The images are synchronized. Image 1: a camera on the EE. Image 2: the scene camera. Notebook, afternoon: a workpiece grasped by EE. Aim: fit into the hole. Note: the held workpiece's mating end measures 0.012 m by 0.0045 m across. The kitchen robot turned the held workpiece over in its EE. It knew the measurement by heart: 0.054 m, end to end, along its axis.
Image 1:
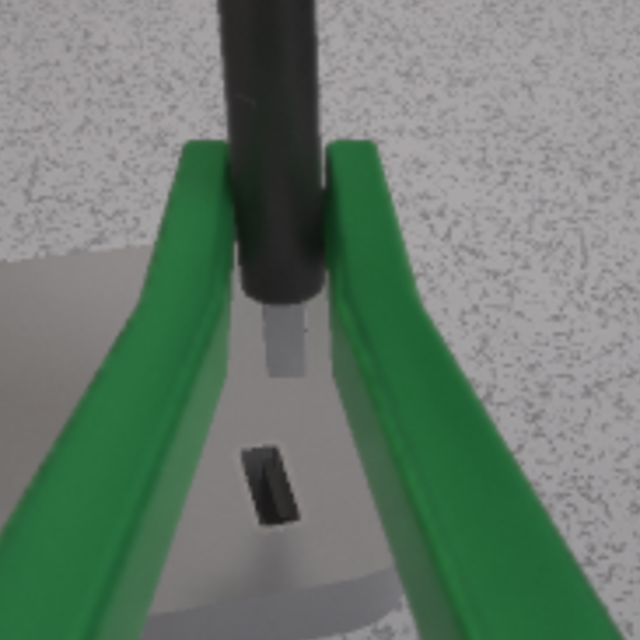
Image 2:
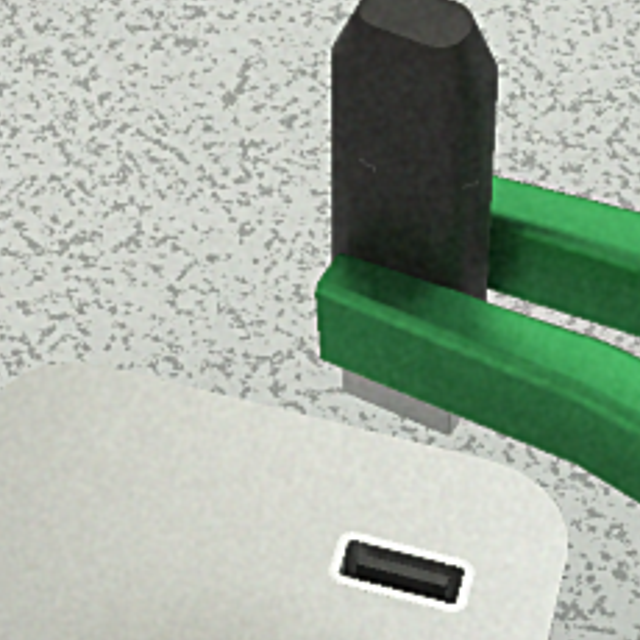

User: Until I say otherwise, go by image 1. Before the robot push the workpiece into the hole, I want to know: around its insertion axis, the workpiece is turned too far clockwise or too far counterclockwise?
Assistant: Too far clockwise
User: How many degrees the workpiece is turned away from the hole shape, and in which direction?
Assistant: 14° clockwise
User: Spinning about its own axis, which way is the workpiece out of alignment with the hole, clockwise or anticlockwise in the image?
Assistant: It's out clockwise.
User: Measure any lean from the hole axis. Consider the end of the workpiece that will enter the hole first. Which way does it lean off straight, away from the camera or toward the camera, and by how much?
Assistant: Toward the camera, 2°
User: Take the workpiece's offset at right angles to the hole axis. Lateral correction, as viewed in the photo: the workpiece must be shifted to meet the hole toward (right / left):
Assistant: Left
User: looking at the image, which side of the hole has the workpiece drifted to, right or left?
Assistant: right
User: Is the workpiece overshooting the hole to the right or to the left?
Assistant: right
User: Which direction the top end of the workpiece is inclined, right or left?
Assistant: It is inclined to the left.
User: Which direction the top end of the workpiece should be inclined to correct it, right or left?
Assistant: It should be inclined to the right.
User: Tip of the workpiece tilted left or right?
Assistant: Right
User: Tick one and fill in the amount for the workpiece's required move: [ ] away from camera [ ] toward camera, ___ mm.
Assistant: Toward camera, 2.7 mm
